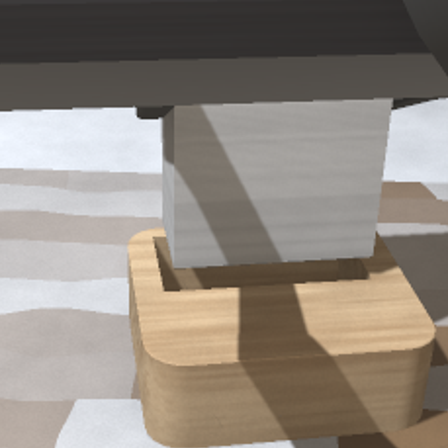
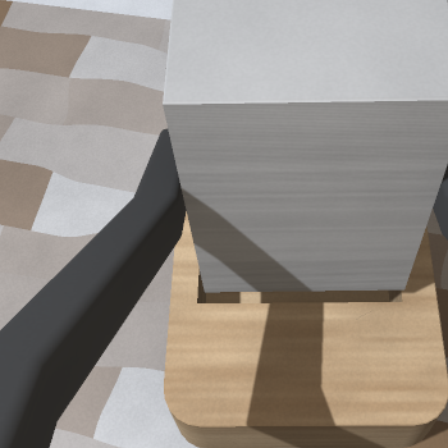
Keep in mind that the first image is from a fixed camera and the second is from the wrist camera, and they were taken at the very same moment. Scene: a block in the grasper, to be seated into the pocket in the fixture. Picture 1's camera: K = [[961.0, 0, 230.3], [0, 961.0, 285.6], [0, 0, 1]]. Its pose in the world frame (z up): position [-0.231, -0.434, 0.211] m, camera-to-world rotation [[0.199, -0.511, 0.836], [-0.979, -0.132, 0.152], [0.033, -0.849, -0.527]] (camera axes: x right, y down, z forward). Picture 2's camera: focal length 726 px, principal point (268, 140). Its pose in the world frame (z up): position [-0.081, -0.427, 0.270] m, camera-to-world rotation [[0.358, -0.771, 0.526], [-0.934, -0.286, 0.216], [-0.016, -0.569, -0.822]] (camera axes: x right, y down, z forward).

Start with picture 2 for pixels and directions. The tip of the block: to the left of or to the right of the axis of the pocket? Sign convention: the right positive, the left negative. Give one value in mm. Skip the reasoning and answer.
1.3
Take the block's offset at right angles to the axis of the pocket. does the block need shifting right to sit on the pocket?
no
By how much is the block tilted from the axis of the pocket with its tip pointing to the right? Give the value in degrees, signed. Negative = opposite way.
0
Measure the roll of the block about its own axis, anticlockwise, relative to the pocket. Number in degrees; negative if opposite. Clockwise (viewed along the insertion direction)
0
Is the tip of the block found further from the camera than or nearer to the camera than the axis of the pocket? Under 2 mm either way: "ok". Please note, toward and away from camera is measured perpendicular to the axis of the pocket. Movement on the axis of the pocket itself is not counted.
ok
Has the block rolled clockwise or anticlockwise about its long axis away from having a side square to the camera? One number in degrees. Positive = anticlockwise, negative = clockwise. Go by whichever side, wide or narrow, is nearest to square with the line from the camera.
4
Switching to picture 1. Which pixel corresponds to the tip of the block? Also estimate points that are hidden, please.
(264, 239)
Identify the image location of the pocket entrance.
(258, 257)
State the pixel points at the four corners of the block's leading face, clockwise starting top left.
(164, 222), (344, 212), (370, 257), (175, 269)
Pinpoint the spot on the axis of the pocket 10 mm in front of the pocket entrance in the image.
(260, 227)
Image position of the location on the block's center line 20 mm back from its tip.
(268, 177)
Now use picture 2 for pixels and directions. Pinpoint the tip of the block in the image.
(302, 246)
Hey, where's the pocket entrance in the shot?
(298, 253)
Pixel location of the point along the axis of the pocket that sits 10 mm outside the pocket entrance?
(298, 238)
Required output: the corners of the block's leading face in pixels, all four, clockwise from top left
(210, 207), (392, 204), (402, 288), (206, 291)
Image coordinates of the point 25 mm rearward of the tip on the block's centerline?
(304, 204)
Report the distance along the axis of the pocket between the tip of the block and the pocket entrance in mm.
6.5 mm
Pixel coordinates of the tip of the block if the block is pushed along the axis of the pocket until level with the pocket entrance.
(302, 256)
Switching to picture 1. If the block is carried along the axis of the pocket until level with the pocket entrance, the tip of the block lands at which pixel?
(263, 258)
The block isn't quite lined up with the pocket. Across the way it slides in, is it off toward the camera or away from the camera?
toward
